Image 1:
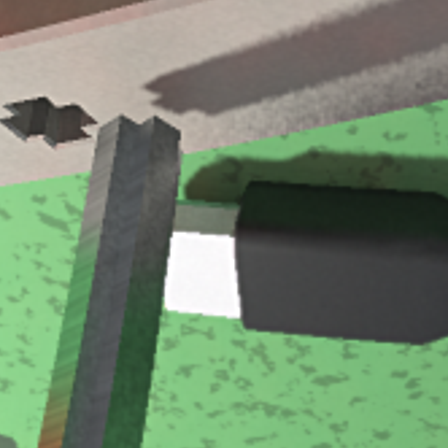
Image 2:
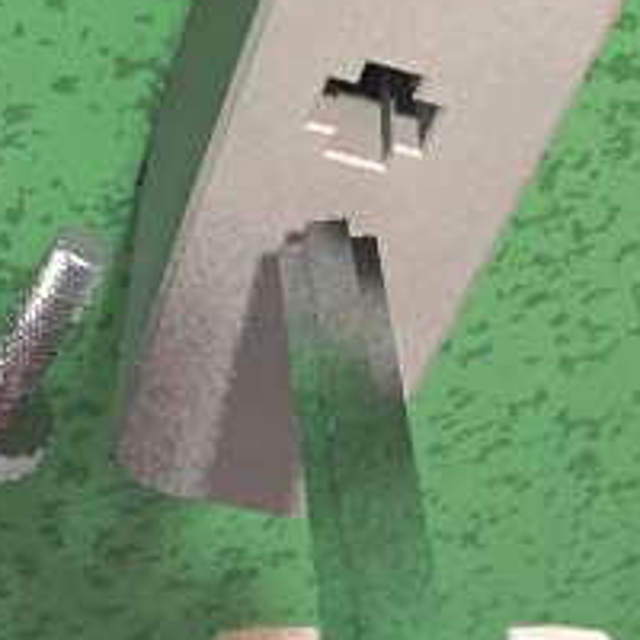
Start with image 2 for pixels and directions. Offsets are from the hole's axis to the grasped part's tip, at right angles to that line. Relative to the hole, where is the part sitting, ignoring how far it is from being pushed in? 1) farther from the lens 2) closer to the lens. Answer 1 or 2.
1
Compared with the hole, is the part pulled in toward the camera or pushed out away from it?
Pushed out
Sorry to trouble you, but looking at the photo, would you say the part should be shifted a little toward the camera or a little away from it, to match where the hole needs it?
toward
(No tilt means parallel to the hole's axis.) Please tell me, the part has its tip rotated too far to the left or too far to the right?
Too far to the left.
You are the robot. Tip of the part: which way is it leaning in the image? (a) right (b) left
b
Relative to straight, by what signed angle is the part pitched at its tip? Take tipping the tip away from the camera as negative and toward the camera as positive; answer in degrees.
+6°
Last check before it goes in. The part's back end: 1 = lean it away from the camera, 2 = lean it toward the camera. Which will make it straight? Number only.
2
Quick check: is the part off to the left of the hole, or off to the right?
It's off to the left.
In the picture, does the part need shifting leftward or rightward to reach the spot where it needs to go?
It needs shifting rightward.
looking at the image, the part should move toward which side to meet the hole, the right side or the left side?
the right side
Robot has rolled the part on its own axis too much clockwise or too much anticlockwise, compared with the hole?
anticlockwise
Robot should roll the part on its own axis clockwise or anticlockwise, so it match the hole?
clockwise
